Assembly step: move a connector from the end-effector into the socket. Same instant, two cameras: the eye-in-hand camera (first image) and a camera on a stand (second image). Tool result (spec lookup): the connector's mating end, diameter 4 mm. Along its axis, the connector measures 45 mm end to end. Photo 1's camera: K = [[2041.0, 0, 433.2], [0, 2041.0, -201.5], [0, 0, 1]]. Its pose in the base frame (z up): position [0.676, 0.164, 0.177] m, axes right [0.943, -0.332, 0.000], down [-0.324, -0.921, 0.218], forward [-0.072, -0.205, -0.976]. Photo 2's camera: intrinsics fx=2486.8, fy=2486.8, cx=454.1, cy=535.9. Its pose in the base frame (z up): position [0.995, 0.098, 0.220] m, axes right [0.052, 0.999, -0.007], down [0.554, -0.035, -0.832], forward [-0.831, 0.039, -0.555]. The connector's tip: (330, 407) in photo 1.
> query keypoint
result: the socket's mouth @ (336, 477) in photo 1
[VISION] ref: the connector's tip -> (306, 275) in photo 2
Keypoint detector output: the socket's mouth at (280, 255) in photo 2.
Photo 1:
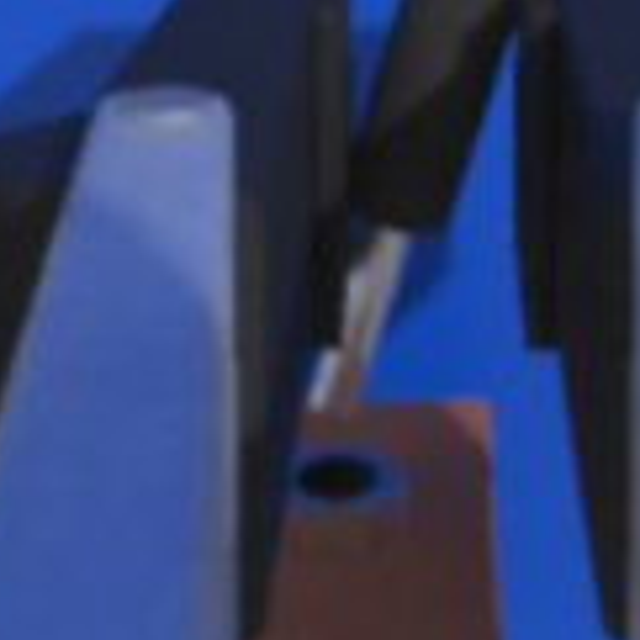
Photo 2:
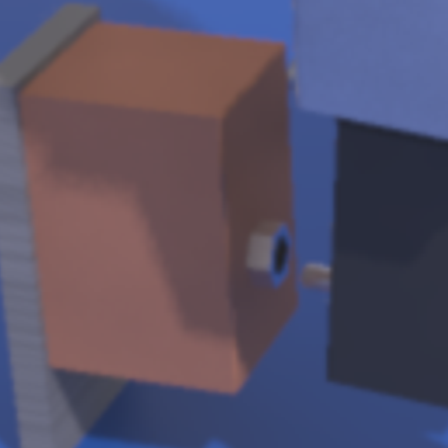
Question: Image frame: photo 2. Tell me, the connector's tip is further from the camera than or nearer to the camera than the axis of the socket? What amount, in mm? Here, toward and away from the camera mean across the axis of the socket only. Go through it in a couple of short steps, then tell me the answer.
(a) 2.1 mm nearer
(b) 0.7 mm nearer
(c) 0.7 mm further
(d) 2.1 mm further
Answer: Photo 2: leading end at (306, 275), socket at (280, 255)
Photo 1: leading end at (330, 407), socket at (336, 477)
Let g be the gap along the axis, d the offset away from photo 2's camera, and s the offset downward in photo 2
s ≈ 2.6 mm
In photo 2 it looks 4.4 mm out along the axis: 0.95 g + 0.32 d = 4.4
In photo 1 it looks -0.4 mm across the axis (right is positive): -0.85 d + 0.53 s = -0.4
Solving: g = 3.9 mm, d = 2.1 mm
=> d
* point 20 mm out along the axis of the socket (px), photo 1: (334, 231)
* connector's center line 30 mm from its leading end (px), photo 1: (441, 61)
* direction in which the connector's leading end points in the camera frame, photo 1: [-0.28, 0.92, 0.27]
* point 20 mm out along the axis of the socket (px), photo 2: (400, 271)
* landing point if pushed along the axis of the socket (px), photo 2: (282, 272)
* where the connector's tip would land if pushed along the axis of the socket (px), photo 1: (331, 454)
